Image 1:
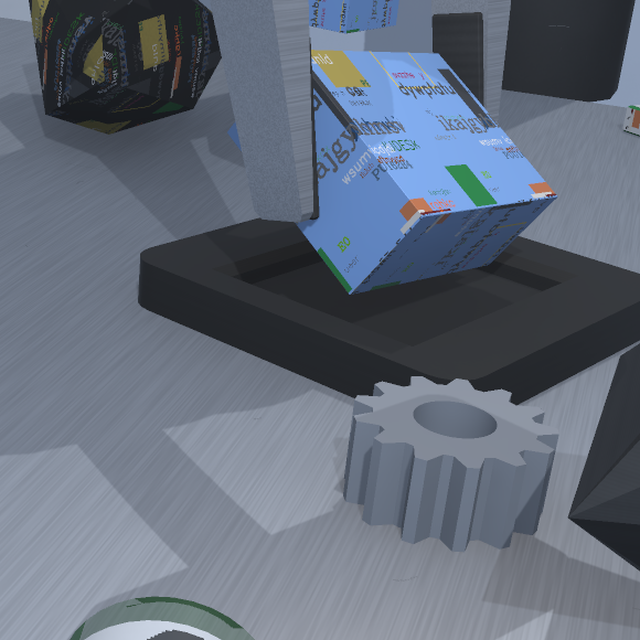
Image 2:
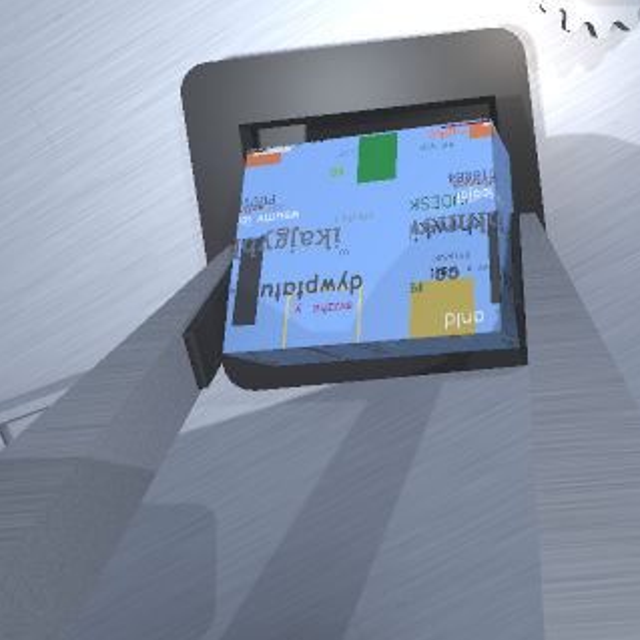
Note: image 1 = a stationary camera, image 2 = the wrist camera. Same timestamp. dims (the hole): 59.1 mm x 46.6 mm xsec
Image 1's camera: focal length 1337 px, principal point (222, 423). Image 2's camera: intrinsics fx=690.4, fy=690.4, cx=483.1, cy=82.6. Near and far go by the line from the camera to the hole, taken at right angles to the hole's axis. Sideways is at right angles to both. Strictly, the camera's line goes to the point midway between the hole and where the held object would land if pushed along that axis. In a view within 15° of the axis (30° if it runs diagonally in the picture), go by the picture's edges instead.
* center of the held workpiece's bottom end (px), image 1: (364, 202)
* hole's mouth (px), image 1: (399, 272)
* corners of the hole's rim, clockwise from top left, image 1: (225, 269), (391, 218), (566, 275), (409, 340)
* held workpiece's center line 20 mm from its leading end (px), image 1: (426, 133)
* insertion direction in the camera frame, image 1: [-0.08, 0.89, 0.44]
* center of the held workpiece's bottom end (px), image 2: (396, 257)
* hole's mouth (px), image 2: (379, 212)
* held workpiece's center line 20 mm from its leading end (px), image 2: (364, 233)
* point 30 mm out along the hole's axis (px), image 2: (349, 252)
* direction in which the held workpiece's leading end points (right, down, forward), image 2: [0.21, 0.46, 0.86]
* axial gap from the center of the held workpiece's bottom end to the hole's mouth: 14.5 mm
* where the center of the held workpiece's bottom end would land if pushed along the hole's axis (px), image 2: (406, 238)
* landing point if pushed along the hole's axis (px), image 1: (356, 268)

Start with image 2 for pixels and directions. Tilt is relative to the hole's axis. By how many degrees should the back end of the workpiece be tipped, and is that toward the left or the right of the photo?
25°, toward the right.

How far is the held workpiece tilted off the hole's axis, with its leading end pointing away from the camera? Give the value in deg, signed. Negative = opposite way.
24

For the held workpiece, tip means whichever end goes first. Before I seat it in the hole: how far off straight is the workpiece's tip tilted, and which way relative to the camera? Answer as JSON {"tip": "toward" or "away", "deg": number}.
{"tip": "away", "deg": 24}

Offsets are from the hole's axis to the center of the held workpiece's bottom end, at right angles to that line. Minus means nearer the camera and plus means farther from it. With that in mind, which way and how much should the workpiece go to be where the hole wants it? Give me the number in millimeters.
-2.0 mm

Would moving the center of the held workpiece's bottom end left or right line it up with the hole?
left

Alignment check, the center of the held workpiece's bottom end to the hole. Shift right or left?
left

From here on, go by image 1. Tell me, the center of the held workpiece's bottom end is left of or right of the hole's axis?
left

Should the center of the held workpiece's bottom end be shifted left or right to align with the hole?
right
